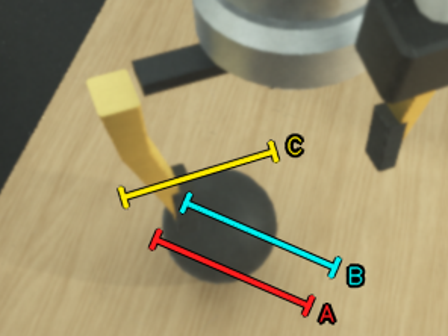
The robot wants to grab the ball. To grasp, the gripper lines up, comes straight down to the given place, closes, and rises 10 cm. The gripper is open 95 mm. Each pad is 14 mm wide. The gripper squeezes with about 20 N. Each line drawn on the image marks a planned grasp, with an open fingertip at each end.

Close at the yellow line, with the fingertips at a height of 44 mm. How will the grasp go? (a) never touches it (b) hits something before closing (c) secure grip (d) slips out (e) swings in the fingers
d
